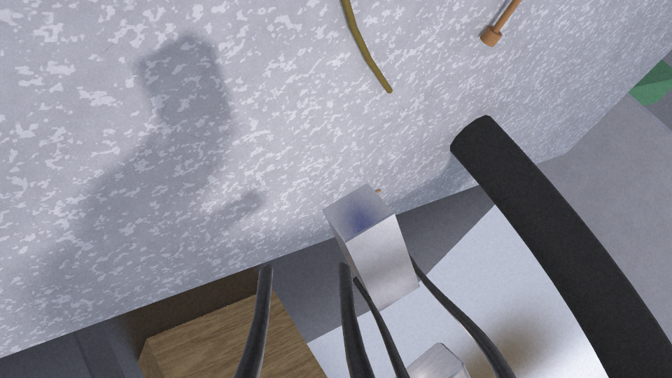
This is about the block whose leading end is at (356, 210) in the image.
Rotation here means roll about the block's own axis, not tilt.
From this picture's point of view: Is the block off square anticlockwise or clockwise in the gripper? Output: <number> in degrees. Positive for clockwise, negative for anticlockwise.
5.3
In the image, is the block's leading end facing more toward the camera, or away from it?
toward
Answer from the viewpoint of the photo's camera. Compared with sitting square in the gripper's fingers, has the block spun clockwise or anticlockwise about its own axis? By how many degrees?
5.3 deg clockwise
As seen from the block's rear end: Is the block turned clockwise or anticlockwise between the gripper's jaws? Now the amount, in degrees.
5.3 deg anticlockwise
